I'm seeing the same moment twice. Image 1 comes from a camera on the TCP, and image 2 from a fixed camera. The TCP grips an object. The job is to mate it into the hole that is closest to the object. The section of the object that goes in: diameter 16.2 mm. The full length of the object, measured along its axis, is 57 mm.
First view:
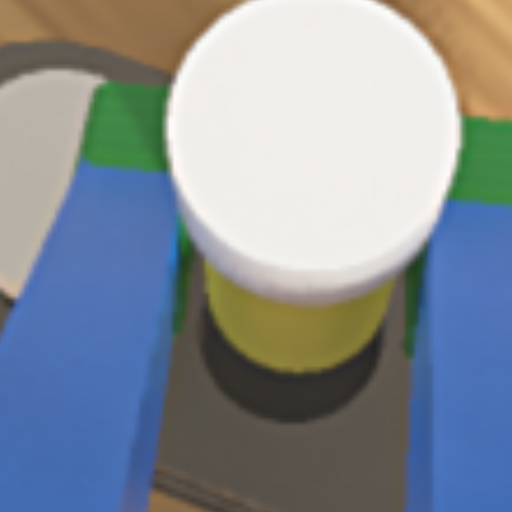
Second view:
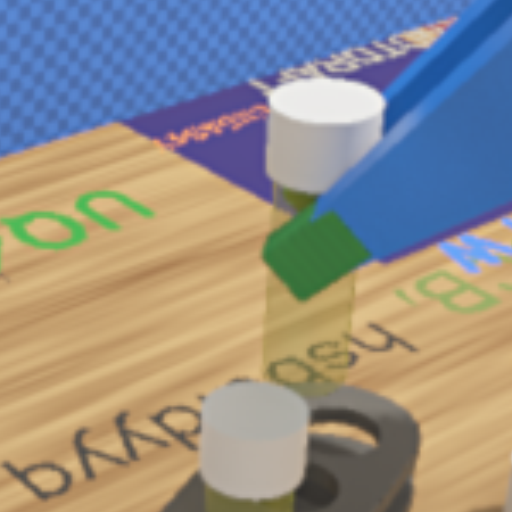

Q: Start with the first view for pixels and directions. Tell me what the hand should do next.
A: It's lined up and straight, so guide it straight in.
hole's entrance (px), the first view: (291, 330)
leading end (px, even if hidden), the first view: (298, 282)
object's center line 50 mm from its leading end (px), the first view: (311, 150)
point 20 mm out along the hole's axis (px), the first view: (294, 294)
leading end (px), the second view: (303, 377)
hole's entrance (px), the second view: (294, 485)
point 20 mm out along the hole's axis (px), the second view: (300, 404)
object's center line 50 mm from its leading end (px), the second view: (323, 136)
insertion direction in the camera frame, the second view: [0.02, 0.82, 0.58]
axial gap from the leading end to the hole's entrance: 26 mm
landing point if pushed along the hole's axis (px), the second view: (294, 485)
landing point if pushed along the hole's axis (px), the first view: (294, 330)
